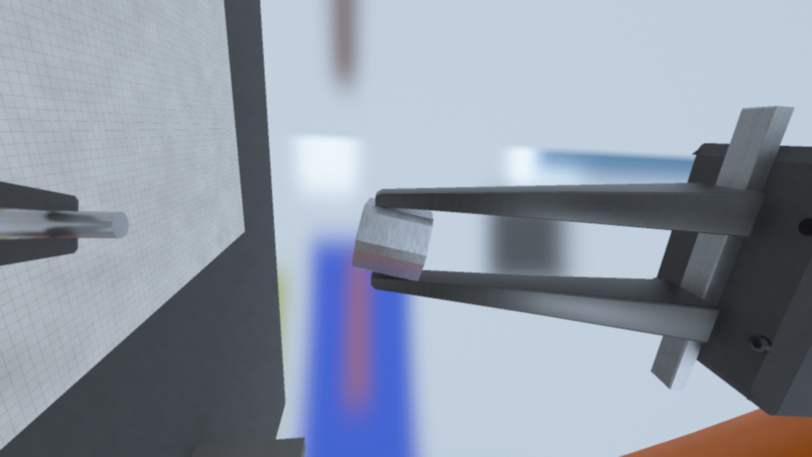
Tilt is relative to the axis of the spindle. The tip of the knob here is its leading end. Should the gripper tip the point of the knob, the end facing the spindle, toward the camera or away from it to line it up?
Toward the camera

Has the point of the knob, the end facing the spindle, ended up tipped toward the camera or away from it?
Away from it

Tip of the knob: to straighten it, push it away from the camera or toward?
Toward

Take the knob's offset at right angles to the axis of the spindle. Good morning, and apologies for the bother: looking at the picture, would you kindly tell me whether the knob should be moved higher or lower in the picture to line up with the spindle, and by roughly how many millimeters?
Higher, by 1.3 mm

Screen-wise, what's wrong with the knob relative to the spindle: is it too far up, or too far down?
It's too far down on the screen.

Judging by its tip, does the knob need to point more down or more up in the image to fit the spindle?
down

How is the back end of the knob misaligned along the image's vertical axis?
Tilted down
